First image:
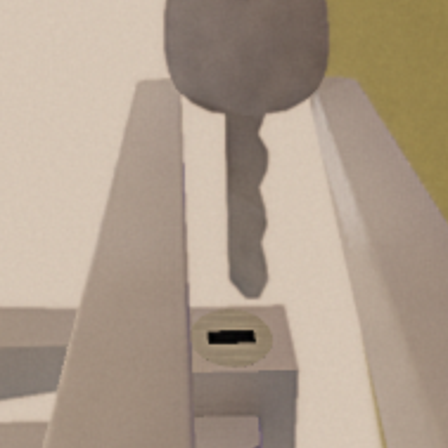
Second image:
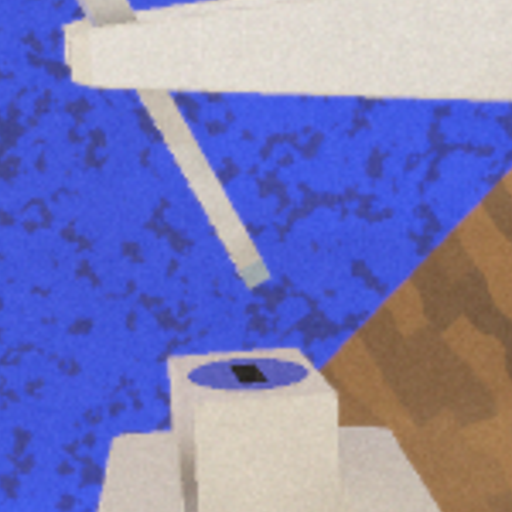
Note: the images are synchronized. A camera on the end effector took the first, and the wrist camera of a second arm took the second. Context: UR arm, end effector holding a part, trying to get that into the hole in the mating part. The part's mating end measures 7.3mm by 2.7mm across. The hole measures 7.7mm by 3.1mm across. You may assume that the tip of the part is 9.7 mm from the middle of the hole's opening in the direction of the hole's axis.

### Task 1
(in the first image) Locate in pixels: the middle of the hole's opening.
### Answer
[231, 337]
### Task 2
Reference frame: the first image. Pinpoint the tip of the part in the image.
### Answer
[251, 297]
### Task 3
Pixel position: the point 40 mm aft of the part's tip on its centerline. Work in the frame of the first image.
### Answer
[245, 42]
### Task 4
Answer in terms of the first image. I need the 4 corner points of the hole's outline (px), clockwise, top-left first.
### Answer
[206, 331], [253, 330], [256, 343], [208, 344]
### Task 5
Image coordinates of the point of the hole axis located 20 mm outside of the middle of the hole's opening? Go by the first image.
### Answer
[232, 235]
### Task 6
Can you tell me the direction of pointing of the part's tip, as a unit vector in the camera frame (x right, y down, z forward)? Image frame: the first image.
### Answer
[0.02, 1.00, -0.07]
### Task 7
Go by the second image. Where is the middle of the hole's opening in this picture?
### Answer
[248, 374]
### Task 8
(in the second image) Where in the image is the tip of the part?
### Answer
[258, 281]
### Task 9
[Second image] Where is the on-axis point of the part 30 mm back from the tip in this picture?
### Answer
[124, 43]
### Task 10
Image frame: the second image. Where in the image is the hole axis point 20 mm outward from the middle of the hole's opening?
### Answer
[241, 193]
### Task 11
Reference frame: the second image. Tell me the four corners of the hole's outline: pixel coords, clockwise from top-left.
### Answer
[228, 366], [255, 364], [268, 382], [240, 384]
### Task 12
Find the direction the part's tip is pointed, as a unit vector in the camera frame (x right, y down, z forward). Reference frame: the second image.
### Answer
[0.49, 0.85, 0.18]
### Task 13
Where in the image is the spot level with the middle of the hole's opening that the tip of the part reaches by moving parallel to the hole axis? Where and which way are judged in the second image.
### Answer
[261, 366]
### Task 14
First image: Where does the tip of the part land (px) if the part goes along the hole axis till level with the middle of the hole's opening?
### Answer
[250, 345]
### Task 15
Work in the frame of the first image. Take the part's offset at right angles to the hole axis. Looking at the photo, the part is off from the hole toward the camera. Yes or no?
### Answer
Yes
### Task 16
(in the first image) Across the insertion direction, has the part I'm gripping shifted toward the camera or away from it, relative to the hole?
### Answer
It has shifted toward the camera.
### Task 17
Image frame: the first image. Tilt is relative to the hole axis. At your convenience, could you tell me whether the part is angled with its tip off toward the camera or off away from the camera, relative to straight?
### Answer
Toward
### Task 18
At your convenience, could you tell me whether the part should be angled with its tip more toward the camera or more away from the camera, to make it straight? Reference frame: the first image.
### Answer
Away
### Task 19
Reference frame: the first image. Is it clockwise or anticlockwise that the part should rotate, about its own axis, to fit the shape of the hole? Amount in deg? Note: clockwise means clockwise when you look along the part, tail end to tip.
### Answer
anticlockwise, 1.7 degrees
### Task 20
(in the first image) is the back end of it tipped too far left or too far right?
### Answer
left
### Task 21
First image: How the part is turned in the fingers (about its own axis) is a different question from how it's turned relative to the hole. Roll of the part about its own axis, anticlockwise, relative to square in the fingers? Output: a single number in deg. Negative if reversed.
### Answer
0.5
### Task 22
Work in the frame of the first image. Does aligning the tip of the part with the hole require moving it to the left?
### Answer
yes
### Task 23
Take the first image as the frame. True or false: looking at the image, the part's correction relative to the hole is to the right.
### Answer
False
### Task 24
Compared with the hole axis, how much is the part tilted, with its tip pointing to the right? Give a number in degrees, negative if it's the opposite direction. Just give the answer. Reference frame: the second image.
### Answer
26.1
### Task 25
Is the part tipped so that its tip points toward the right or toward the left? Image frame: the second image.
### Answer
Its tip points toward the right.
